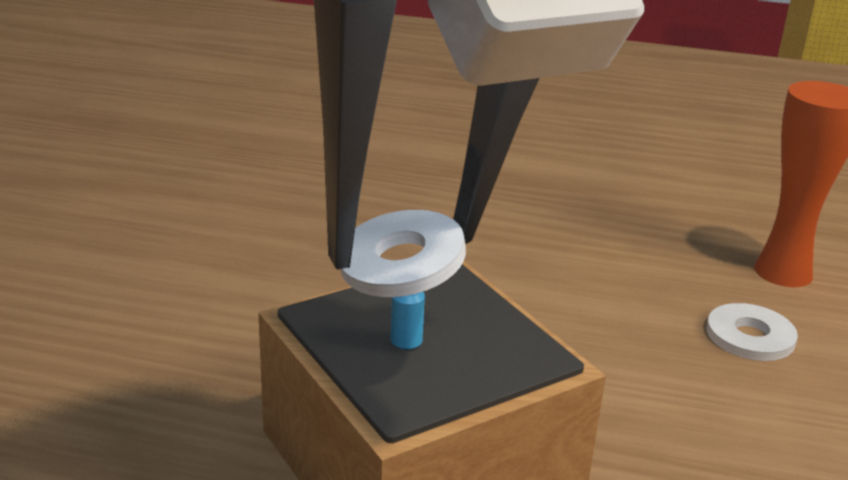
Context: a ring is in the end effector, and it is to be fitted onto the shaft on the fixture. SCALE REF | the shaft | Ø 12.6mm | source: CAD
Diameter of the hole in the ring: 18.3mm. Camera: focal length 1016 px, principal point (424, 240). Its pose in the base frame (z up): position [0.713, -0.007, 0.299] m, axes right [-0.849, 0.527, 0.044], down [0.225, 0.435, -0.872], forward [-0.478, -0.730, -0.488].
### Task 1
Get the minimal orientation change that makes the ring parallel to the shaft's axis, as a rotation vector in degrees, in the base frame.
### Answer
[-2, -12, 0]

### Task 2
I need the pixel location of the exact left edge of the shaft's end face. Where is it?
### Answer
(397, 290)

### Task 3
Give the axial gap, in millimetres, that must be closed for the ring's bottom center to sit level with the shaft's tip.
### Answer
23.5 mm

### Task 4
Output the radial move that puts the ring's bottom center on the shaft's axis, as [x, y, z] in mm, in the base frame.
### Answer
[-10.6, -12.0, 0.0]

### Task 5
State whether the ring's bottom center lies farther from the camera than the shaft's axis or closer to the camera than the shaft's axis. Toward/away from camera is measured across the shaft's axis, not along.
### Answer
closer

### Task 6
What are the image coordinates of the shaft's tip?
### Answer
(408, 290)

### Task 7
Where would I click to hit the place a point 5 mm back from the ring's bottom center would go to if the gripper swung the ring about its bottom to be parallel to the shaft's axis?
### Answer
(403, 246)

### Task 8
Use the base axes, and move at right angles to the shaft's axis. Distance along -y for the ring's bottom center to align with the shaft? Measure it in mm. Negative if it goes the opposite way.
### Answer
12.0

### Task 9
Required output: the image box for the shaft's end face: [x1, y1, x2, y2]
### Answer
[397, 284, 419, 296]

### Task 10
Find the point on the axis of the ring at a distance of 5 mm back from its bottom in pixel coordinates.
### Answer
(400, 246)

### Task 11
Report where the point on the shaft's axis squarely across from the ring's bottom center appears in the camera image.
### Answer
(410, 237)

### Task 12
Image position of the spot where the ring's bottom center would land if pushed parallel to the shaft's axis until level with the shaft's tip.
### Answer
(400, 313)

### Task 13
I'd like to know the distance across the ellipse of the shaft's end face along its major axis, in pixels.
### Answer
22 px

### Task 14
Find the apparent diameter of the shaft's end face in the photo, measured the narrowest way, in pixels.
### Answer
12 px

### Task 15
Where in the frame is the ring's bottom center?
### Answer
(403, 258)

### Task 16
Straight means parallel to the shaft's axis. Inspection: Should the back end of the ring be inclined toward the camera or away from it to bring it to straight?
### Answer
The back end should be inclined 5° away from the camera.

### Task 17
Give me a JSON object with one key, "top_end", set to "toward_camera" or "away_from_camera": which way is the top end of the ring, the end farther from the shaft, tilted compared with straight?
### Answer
{"top_end": "toward_camera"}
